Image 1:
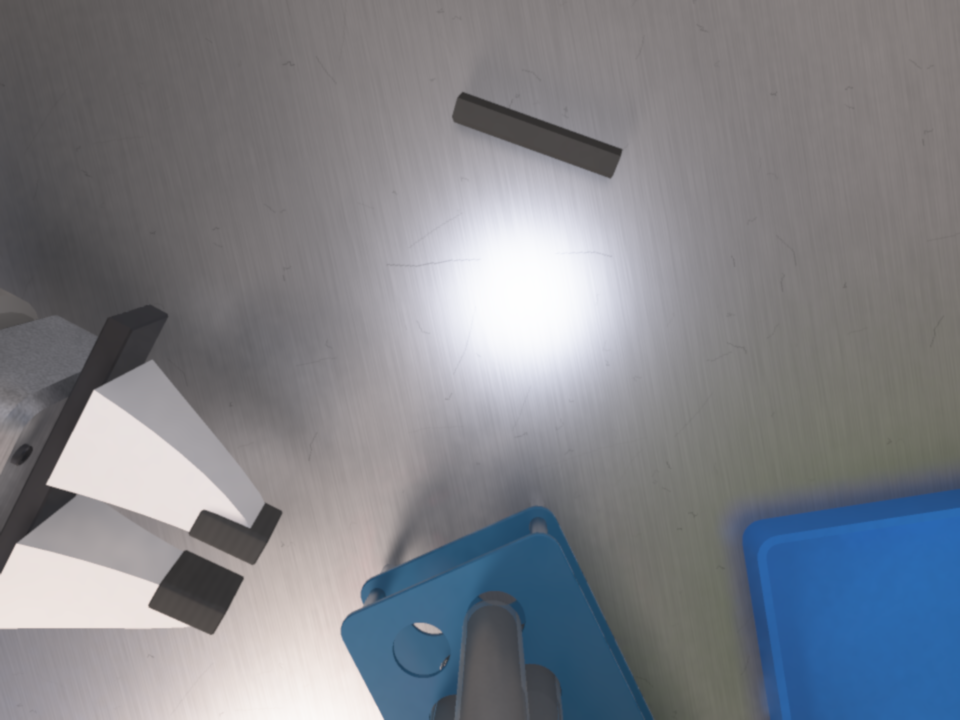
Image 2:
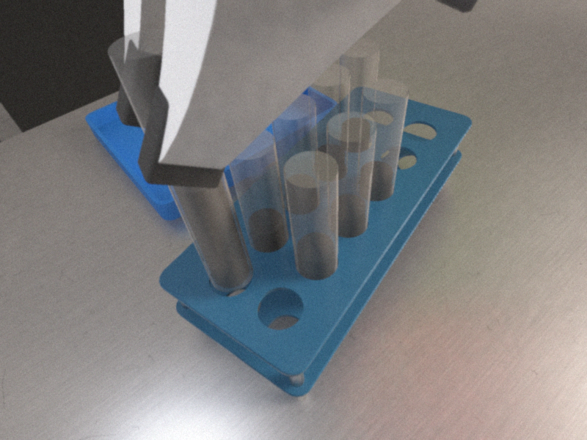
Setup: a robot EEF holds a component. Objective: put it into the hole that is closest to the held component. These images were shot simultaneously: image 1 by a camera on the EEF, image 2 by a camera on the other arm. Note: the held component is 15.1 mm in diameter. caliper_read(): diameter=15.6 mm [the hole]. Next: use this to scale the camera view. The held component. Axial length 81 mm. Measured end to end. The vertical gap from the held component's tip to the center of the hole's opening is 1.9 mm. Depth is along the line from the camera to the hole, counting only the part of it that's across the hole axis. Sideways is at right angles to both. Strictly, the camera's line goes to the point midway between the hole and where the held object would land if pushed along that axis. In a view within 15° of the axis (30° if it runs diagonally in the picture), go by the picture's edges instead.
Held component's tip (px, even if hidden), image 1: (491, 625)
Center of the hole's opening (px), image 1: (495, 619)
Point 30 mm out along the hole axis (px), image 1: (489, 693)
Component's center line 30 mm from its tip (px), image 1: (492, 701)
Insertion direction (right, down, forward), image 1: [0.07, -0.10, 0.99]
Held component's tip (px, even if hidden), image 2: (232, 275)
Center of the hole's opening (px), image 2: (230, 277)
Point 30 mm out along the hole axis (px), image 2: (210, 223)
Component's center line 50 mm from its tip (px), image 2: (190, 164)
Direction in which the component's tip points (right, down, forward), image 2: [0.11, 0.68, 0.72]
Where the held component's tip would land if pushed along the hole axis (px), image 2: (233, 278)
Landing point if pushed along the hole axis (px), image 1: (492, 621)
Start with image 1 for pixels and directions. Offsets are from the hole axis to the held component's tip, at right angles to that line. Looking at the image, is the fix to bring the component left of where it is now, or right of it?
The fix is to bring it right.
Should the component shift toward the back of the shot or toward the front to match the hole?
Toward the front
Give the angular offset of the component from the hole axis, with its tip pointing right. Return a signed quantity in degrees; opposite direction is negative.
-3
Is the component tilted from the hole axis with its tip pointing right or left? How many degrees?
Left, 3 degrees
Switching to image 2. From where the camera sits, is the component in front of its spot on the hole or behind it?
in front
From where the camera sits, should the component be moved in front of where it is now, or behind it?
behind
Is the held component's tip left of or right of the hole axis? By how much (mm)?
Right, 0.7 mm
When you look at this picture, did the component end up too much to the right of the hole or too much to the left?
right
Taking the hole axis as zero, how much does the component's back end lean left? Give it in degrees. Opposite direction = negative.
0
